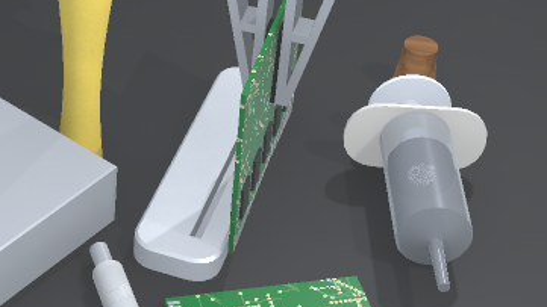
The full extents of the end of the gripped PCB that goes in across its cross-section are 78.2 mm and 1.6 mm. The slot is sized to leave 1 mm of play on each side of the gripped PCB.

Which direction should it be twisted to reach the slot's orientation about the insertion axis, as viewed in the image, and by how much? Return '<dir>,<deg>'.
clockwise,2

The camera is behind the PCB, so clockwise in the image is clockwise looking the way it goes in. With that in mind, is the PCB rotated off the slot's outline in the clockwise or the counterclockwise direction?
It's rotated off in the counterclockwise direction.

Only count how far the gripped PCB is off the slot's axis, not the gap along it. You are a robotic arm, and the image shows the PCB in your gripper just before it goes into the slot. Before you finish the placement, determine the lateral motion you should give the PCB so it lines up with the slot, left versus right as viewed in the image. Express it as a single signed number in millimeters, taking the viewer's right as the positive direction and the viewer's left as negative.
-9.6 mm

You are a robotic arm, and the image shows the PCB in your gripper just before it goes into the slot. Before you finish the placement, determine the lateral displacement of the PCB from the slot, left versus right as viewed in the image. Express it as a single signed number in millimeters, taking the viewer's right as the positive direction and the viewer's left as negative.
+9.6 mm

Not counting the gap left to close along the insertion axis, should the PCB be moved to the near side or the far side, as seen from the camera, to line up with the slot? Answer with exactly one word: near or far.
far

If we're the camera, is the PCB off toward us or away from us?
toward us
